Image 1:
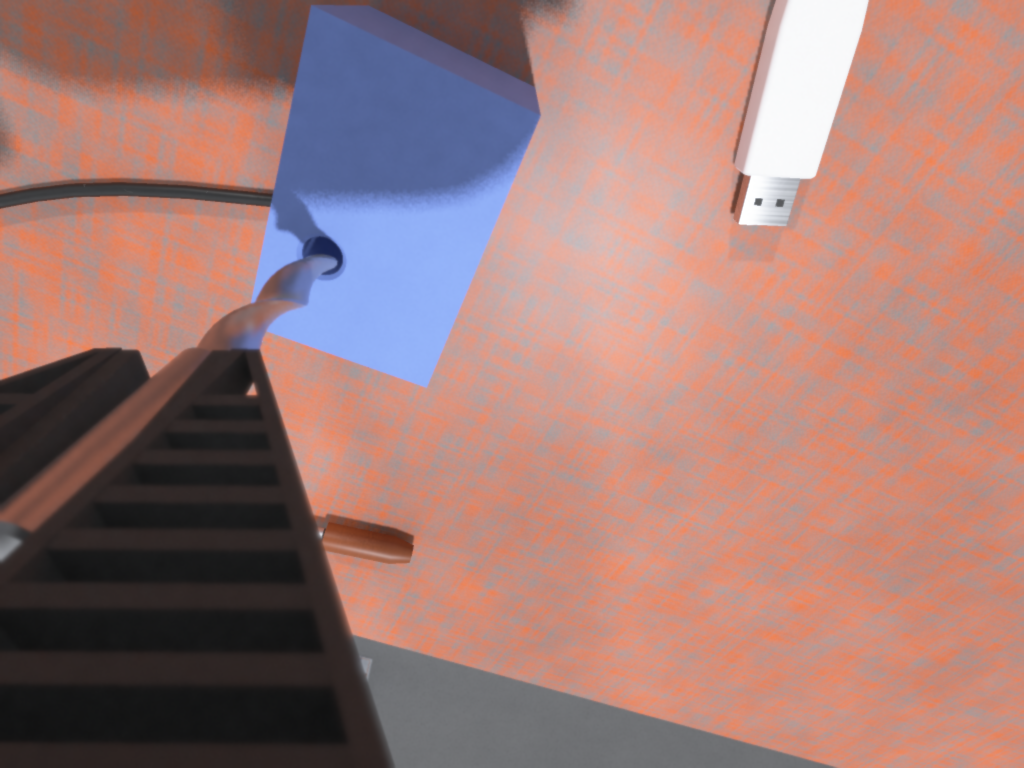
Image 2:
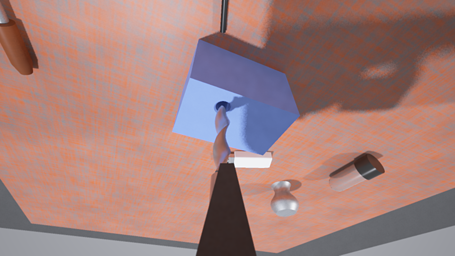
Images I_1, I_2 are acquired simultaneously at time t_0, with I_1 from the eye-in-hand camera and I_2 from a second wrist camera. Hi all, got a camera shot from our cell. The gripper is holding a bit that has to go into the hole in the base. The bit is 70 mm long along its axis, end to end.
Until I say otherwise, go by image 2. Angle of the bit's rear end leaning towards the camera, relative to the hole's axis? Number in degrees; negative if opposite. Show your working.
If it were straight, the bit would be seen about 42° from end-on
It's seen about 37° from end-on
Its rear end leans 42 - 37 = 5° towards the camera, so its leading end points away from the camera
Answer: 5

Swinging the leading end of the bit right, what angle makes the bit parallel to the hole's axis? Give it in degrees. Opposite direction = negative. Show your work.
Leading end at (222, 111)
30 mm back along its center line: (221, 157)
If it were straight, that would be at (221, 161)
The difference has a component of 0.0 px left
At about 2.53 px/mm, that's 0.0 / 2.53 = 0.0 mm
Its rear end leans asin(0.0 / 30) = 0° that way
Answer: 0

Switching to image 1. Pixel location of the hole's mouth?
(321, 257)

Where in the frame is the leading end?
(318, 263)

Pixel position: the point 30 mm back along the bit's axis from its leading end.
(239, 338)

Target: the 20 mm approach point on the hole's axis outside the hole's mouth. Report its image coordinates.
(286, 302)

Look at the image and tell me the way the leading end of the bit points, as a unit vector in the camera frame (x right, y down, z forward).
[0.10, -0.54, 0.84]

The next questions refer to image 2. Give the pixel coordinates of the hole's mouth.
(223, 108)

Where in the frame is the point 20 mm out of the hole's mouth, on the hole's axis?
(222, 137)

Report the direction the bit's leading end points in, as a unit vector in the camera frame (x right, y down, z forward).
[0.00, -0.66, 0.75]

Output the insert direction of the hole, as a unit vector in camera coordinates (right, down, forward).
[0.00, -0.73, 0.69]

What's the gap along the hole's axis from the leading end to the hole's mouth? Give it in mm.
2.4 mm

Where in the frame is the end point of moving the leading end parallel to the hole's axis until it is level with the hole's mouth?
(222, 108)

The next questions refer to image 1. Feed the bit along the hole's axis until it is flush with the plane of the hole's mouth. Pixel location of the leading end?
(322, 258)
